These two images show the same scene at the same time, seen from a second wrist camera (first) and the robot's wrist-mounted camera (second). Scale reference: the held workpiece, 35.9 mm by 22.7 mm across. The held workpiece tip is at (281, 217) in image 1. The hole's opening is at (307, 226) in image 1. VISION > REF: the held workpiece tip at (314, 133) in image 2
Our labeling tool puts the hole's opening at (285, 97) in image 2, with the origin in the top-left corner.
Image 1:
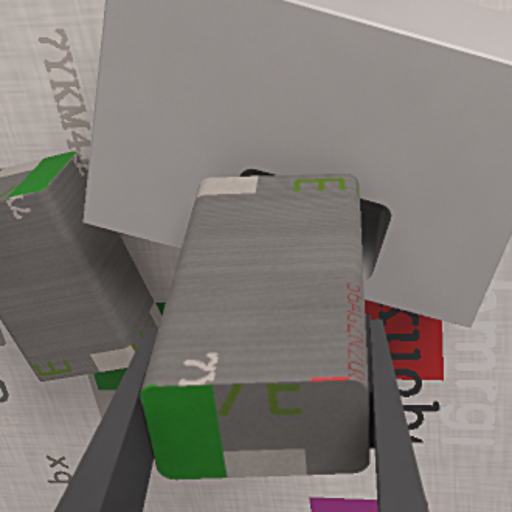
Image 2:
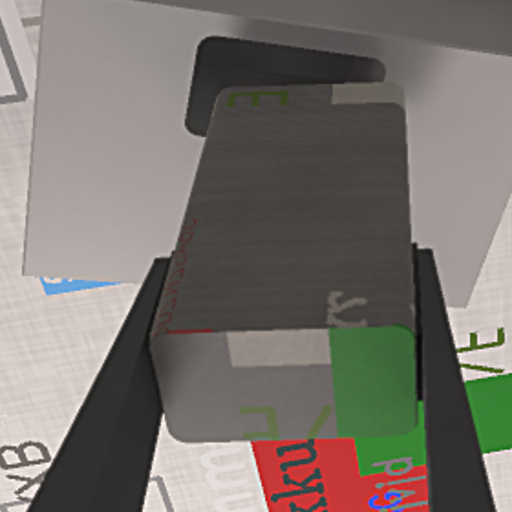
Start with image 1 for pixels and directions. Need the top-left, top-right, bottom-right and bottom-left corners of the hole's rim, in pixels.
(241, 165), (394, 207), (369, 284), (224, 244)
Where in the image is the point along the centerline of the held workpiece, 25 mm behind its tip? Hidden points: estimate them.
(274, 287)
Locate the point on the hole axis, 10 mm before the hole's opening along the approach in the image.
(300, 251)
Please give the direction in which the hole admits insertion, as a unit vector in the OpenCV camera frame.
[0.10, -0.48, 0.87]
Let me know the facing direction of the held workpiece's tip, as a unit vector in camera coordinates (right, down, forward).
[-0.02, -0.50, 0.86]
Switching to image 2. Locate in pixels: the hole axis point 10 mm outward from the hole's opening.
(287, 127)
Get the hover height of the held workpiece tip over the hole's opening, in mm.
4.9
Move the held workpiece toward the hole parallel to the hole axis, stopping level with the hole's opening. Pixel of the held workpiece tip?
(312, 118)
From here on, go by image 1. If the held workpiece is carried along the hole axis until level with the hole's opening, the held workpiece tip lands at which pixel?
(285, 205)
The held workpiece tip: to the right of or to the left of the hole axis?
Left
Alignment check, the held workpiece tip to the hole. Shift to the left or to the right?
Right
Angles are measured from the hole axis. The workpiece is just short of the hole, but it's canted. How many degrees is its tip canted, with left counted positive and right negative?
+7°
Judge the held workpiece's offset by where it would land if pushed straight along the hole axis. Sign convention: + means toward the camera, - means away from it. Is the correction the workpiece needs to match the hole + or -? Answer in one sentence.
The correction is -.
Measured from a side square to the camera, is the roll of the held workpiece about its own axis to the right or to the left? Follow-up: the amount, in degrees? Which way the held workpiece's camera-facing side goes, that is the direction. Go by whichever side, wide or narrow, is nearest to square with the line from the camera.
9° left
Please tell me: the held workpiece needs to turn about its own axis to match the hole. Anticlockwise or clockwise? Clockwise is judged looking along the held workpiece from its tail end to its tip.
Clockwise
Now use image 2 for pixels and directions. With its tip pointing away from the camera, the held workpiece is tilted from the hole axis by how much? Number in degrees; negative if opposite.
2
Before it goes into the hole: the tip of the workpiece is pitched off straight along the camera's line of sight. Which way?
Away from the lens
